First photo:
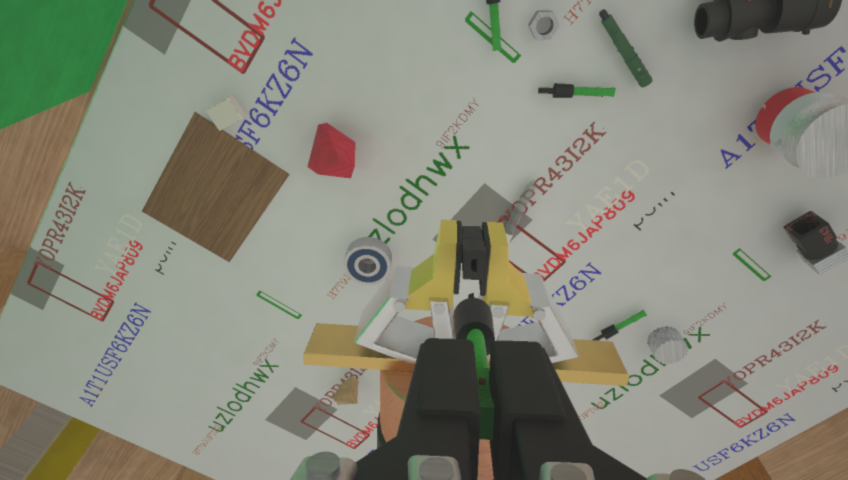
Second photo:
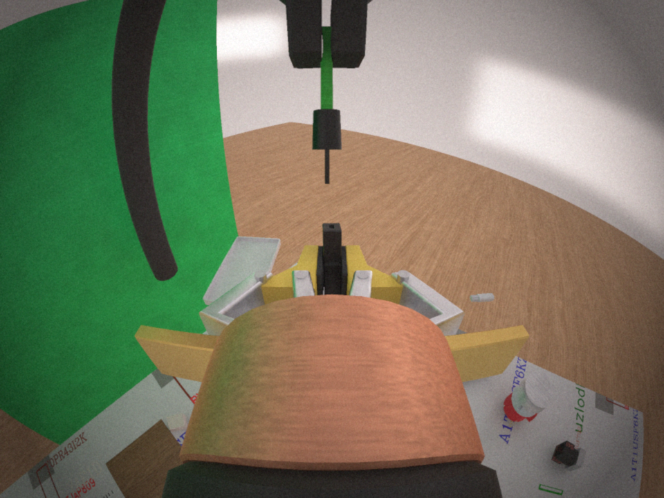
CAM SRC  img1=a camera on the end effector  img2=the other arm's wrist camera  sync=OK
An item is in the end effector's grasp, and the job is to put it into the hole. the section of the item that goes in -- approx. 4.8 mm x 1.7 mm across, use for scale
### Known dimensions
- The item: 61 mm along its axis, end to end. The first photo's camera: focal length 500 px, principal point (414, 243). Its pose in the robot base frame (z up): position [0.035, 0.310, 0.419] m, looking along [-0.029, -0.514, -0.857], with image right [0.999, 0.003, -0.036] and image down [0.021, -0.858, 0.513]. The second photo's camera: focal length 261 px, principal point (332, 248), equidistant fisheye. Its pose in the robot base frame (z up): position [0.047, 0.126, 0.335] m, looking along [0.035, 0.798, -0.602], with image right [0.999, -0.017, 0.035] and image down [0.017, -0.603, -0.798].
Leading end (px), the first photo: (470, 299)
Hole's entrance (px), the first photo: (474, 265)
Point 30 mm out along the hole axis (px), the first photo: (478, 301)
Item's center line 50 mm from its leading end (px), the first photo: (481, 390)
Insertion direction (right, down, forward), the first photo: [0.07, -0.29, 0.95]
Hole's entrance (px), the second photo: (331, 226)
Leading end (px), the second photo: (327, 183)
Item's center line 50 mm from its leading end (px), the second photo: (326, 54)
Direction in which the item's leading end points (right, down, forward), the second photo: [0.00, 0.93, 0.38]
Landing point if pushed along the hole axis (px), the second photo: (327, 230)
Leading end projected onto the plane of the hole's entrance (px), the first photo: (468, 277)
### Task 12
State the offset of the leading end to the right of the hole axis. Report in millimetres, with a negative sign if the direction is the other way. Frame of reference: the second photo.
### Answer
-1.6
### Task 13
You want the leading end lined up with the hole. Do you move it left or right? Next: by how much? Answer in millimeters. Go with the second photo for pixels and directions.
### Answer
Right, 1.6 mm
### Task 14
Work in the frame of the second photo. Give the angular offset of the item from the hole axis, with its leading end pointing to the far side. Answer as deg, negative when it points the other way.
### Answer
-1
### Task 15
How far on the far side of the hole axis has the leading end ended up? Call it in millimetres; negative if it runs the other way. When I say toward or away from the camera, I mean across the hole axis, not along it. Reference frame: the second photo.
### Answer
-4.5
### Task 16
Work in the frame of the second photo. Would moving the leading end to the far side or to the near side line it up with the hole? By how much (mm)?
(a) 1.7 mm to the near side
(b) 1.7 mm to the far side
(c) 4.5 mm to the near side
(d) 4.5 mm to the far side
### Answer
d
